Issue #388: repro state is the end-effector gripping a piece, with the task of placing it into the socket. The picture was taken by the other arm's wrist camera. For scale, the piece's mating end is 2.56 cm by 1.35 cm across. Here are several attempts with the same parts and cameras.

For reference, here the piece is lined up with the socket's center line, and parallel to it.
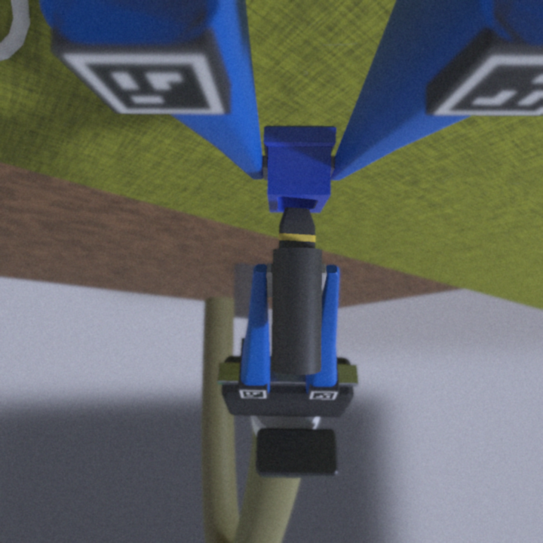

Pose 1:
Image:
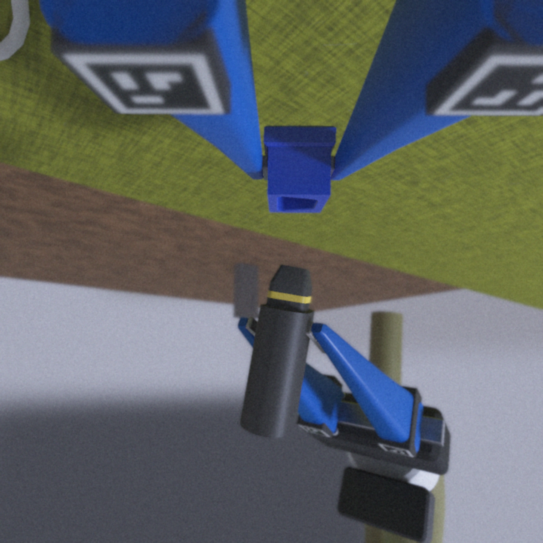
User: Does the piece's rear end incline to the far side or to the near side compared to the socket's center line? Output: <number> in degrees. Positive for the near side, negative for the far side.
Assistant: 0
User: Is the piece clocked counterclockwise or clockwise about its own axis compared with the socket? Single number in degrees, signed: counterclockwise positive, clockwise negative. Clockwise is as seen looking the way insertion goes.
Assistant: 12
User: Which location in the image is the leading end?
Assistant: [296, 267]
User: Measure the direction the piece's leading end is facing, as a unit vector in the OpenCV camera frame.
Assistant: [0.17, -0.98, 0.02]

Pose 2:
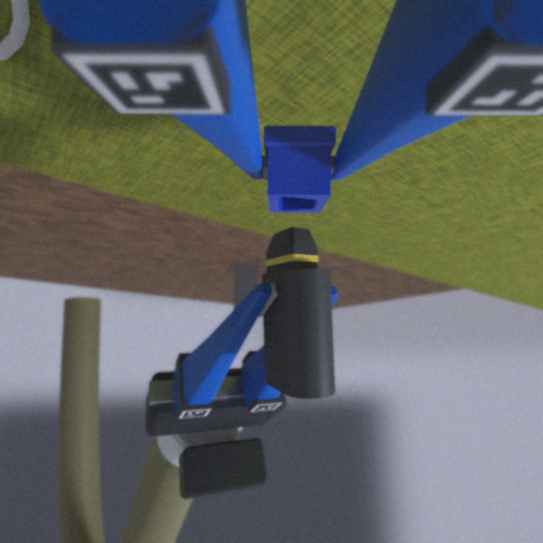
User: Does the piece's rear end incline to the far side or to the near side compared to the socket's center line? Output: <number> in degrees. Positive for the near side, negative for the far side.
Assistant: 2
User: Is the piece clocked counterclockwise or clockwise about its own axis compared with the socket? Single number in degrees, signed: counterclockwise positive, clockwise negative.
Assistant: -22
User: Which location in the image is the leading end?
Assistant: [292, 231]
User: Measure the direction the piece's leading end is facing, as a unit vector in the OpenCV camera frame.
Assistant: [-0.03, -1.00, 0.06]

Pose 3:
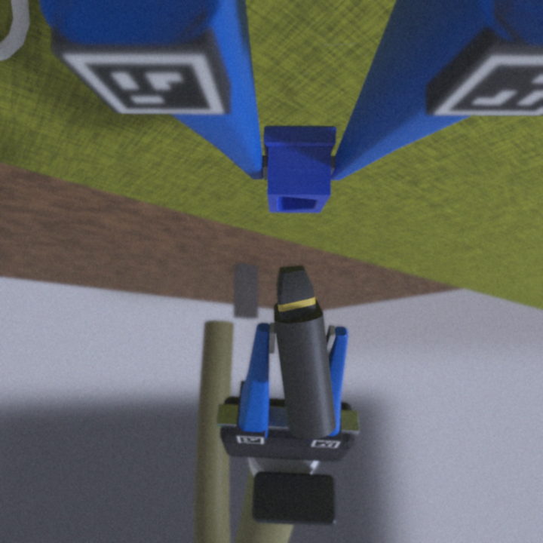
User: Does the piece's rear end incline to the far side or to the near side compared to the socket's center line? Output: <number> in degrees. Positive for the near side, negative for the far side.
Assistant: -11
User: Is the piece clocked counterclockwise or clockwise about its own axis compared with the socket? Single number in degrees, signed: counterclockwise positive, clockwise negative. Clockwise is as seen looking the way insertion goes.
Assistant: 0
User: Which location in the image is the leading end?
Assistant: [291, 268]
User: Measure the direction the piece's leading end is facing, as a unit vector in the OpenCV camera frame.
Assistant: [-0.13, -0.98, -0.15]

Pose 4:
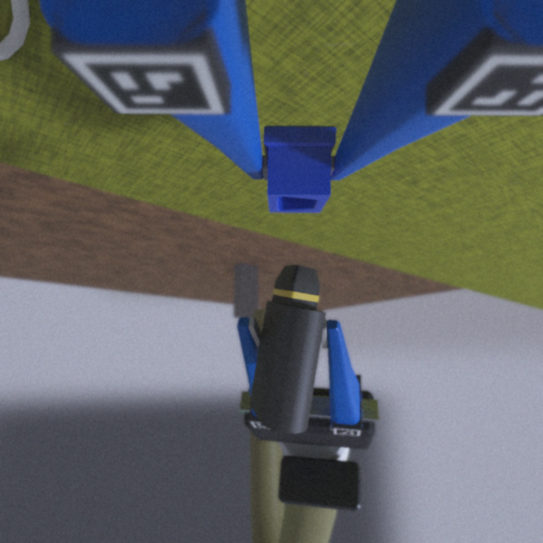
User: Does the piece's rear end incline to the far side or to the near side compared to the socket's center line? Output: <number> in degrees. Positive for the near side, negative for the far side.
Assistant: 2
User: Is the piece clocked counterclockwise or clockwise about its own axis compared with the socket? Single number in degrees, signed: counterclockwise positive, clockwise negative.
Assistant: -15
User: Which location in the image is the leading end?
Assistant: [301, 267]
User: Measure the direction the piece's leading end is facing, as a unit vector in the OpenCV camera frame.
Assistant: [0.17, -0.98, 0.05]
